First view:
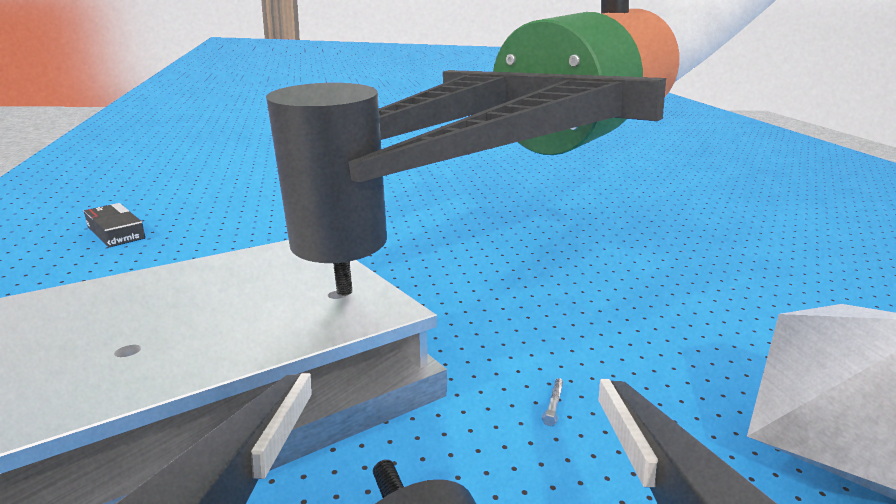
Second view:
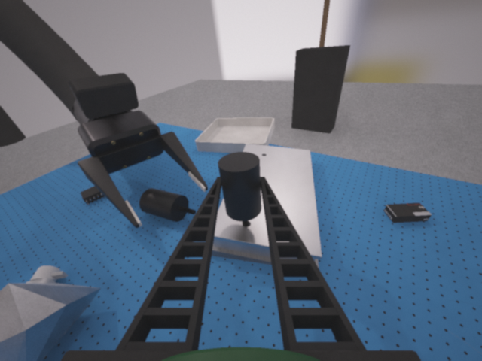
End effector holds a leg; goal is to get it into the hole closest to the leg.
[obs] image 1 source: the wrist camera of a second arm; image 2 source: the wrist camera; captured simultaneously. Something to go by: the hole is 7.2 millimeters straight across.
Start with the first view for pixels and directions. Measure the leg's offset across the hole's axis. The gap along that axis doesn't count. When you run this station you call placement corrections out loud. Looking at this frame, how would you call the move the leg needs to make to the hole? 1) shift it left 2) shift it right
1

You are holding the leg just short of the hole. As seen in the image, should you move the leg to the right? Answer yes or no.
No

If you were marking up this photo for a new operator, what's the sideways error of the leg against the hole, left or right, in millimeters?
Right, 2.7 mm

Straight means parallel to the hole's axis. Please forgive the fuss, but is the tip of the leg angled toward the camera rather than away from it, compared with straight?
No
